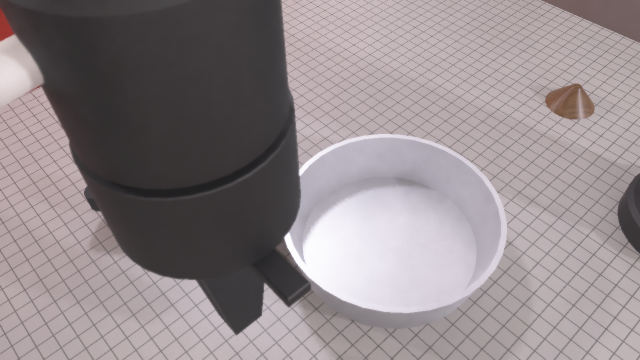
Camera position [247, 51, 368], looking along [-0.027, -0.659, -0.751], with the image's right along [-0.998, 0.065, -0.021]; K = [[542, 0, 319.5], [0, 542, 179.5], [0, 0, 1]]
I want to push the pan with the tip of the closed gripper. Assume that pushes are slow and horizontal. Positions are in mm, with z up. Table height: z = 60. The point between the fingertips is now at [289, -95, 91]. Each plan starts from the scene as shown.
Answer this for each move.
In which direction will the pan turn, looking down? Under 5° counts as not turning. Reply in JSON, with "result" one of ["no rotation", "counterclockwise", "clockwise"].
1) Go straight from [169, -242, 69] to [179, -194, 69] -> {"result": "clockwise"}
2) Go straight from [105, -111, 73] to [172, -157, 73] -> {"result": "counterclockwise"}
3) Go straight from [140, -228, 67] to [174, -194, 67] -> {"result": "no rotation"}
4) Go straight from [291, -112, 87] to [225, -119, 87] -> {"result": "counterclockwise"}
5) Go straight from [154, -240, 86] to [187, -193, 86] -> {"result": "no rotation"}
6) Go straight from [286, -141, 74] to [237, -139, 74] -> {"result": "counterclockwise"}
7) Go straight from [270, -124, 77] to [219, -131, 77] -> {"result": "counterclockwise"}
